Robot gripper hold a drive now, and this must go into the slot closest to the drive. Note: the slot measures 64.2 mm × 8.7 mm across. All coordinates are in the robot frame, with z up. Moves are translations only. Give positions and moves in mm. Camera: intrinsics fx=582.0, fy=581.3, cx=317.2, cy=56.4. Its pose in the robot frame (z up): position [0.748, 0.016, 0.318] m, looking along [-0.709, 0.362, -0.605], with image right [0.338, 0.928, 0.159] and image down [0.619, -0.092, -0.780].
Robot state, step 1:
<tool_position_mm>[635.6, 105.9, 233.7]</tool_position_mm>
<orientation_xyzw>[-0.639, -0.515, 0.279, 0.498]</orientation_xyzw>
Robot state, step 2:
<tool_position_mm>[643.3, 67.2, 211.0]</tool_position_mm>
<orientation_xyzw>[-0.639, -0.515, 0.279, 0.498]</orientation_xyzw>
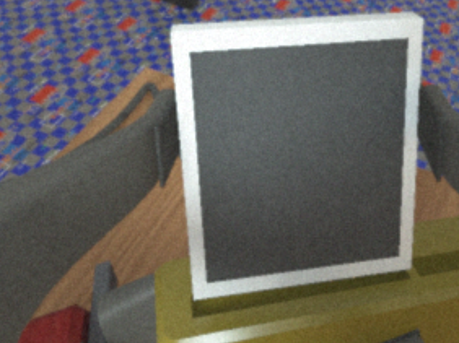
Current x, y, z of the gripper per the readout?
[643.3, 67.2, 211.0]
